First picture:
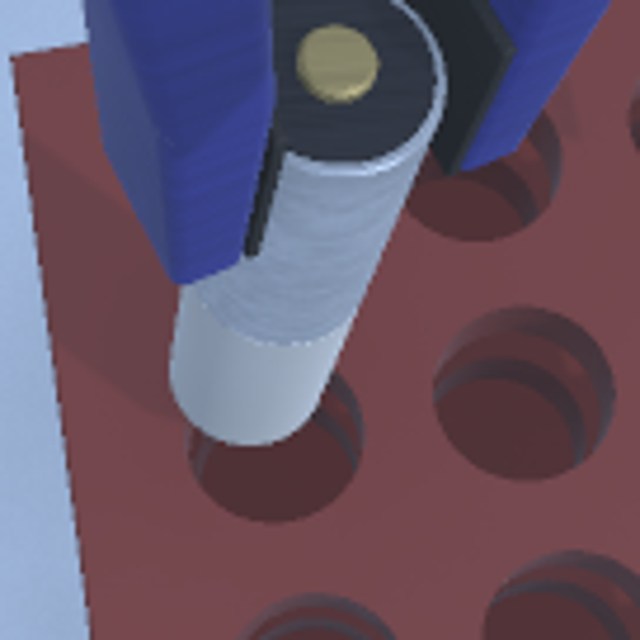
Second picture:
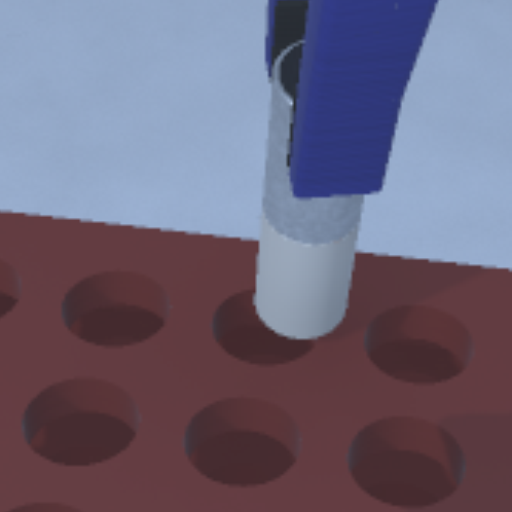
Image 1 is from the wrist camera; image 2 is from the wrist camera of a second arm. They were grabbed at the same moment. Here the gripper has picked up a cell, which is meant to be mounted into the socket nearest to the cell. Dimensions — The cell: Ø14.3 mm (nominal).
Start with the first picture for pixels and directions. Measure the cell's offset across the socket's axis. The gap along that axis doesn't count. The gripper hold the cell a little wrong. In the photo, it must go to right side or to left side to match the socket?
Right side
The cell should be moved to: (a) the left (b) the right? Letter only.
b
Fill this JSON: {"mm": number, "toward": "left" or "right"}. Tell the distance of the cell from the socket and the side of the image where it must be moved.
{"mm": 2, "toward": "right"}
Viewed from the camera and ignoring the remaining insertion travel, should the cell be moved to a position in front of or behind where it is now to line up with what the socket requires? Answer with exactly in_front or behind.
in_front
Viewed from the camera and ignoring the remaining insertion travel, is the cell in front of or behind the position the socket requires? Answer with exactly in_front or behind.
behind
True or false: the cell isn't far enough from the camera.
False
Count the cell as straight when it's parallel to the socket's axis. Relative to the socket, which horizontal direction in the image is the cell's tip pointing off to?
Left
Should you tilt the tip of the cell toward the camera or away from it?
away
